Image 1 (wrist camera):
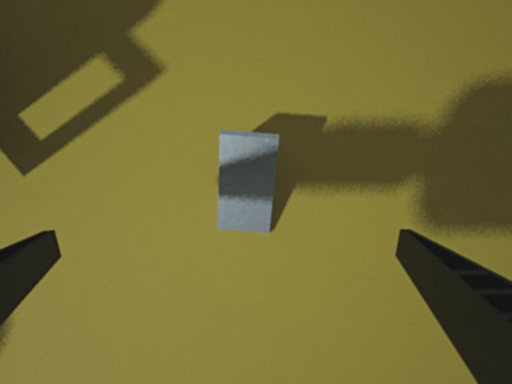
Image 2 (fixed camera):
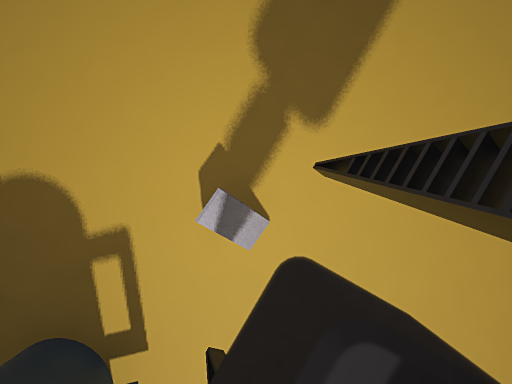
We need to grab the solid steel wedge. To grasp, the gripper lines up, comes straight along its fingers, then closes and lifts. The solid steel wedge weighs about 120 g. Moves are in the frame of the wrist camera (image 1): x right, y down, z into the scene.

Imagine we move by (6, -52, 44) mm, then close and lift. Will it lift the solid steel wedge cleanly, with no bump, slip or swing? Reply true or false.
false
